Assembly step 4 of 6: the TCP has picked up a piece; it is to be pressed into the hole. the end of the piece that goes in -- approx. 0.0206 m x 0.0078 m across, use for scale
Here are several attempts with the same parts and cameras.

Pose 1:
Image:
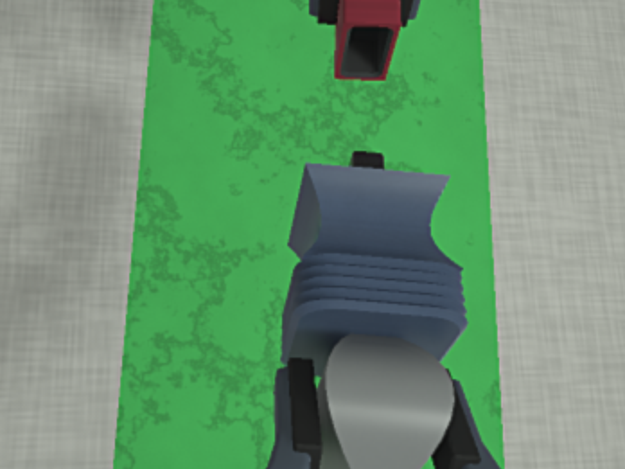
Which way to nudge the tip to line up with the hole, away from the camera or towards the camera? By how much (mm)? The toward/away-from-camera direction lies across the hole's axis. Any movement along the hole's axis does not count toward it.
Towards, 8.7 mm

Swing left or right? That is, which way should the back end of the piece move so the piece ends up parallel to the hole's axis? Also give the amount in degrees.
Left, 1 degree

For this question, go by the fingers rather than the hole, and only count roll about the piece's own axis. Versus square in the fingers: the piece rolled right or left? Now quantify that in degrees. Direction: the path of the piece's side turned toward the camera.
0 degrees

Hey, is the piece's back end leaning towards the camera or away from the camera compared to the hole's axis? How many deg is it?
Towards, 11 degrees

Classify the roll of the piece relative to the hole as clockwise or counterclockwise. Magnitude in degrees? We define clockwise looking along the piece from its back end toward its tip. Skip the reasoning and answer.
Clockwise, 4 degrees

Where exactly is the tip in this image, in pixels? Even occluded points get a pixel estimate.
[360, 174]

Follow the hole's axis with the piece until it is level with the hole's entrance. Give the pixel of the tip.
[359, 71]

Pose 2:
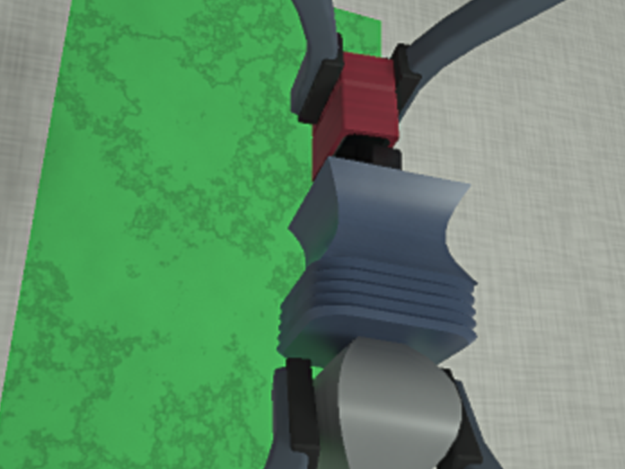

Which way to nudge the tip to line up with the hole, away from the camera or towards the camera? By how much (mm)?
Towards, 2.4 mm

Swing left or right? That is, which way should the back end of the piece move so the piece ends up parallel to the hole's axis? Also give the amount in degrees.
Right, 4 degrees

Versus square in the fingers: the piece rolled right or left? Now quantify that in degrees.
Right, 8 degrees

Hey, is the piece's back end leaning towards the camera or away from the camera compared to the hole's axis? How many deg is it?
Towards, 1 degree

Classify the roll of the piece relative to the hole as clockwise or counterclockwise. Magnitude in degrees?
Counterclockwise, 1 degree

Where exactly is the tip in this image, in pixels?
[372, 166]

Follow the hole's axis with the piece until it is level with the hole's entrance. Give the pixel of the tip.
[372, 165]

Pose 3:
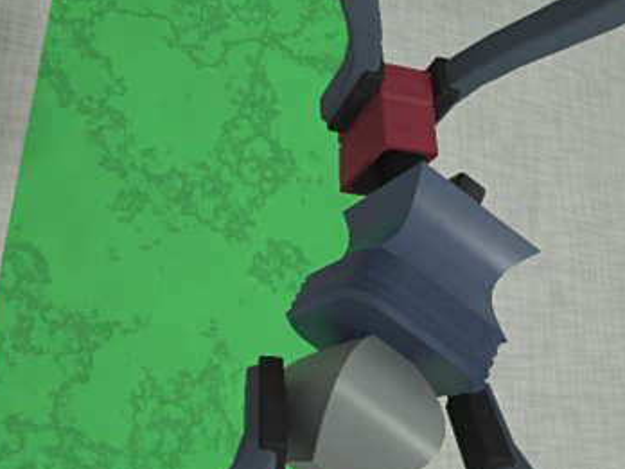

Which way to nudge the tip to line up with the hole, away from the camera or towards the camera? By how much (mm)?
Towards, 7.5 mm

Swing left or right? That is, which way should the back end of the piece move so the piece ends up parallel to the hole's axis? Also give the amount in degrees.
Right, 25 degrees

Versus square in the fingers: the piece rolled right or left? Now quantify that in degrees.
Right, 20 degrees

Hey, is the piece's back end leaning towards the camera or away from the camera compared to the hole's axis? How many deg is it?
Towards, 12 degrees

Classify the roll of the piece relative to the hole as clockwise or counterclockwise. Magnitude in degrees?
Clockwise, 6 degrees

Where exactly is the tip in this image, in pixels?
[450, 193]

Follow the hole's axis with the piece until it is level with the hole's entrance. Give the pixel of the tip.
[449, 183]

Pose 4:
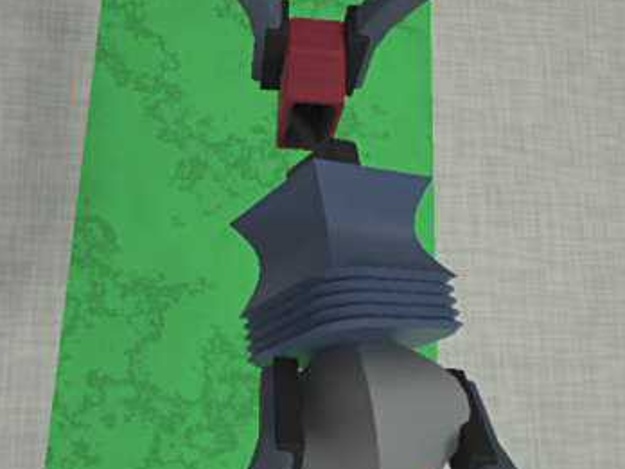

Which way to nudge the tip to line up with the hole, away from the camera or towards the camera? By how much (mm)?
Away, 0.2 mm

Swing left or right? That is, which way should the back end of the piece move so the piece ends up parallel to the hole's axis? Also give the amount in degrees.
Left, 10 degrees

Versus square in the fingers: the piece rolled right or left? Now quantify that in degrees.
Right, 26 degrees

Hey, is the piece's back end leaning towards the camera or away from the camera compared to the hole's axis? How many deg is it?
0 degrees

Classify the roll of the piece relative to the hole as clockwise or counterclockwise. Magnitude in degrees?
Clockwise, 26 degrees

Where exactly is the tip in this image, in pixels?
[319, 157]

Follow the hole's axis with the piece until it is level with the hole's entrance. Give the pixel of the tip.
[320, 127]

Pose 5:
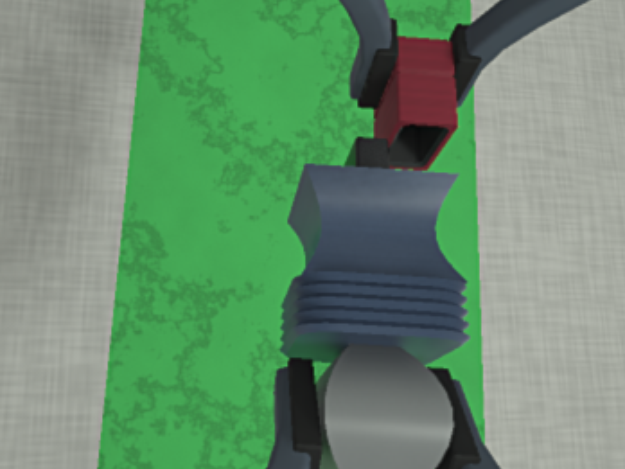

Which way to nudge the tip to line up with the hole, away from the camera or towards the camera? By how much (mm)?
Away, 4.5 mm

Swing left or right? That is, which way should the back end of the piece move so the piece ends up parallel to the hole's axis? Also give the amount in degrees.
0 degrees

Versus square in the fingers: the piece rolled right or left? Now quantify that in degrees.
0 degrees

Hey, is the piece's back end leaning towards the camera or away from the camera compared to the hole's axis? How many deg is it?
0 degrees

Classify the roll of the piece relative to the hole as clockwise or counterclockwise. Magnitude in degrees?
0 degrees

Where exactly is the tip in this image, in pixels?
[363, 155]

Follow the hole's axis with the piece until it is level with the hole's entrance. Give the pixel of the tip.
[363, 140]

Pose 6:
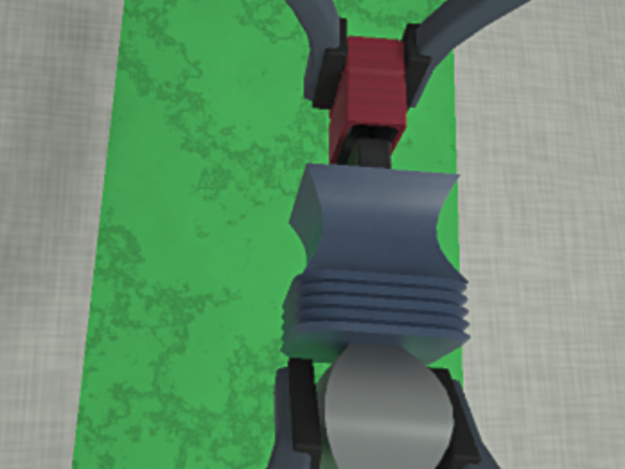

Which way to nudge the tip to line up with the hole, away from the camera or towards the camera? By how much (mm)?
0.0 mm

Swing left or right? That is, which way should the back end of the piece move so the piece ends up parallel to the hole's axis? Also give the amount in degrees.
0 degrees

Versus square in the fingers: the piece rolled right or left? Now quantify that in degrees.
0 degrees

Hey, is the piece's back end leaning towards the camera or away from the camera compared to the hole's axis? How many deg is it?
0 degrees

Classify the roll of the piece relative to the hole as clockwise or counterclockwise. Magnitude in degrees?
0 degrees

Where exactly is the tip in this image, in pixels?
[365, 156]

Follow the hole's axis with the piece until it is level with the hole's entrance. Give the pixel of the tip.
[365, 148]
